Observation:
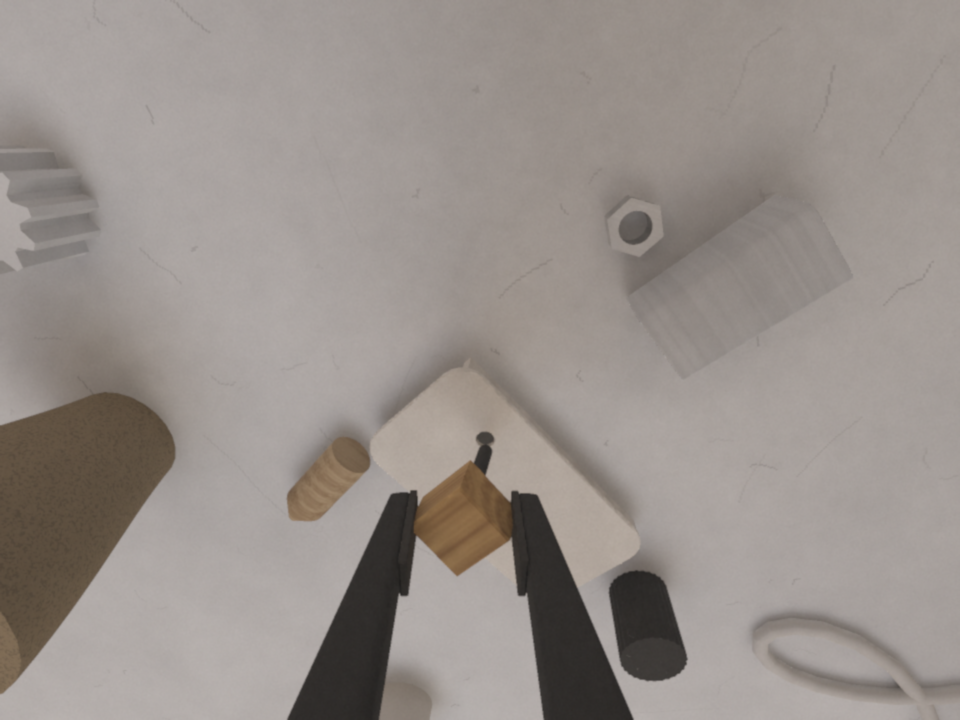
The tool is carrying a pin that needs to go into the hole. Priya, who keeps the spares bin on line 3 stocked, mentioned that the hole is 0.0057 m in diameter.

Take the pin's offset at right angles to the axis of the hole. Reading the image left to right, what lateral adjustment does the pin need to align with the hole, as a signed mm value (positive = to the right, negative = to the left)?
-0.6 mm
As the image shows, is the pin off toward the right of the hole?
Yes
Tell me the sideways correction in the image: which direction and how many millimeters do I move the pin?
Left, 0.6 mm
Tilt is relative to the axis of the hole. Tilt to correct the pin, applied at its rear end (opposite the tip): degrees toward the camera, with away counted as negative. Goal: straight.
-8°
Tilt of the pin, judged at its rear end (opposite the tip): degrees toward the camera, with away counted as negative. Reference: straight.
8°
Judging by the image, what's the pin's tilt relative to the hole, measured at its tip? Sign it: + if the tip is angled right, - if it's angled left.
4°
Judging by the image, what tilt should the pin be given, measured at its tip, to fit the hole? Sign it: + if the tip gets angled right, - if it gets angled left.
-4°
